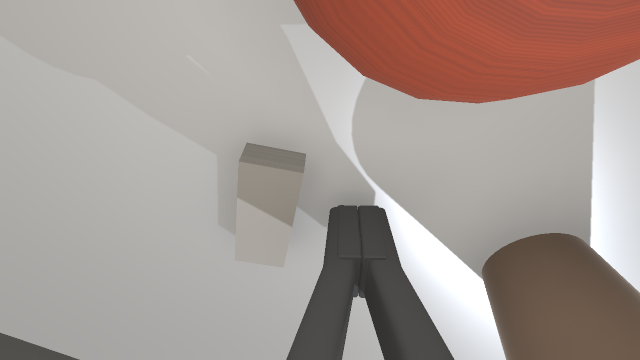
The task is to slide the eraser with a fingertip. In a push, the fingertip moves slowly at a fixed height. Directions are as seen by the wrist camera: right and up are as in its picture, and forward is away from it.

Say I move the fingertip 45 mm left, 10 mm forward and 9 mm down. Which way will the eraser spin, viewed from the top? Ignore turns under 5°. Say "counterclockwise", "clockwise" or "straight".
clockwise

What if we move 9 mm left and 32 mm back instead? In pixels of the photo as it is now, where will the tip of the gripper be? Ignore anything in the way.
(339, 243)
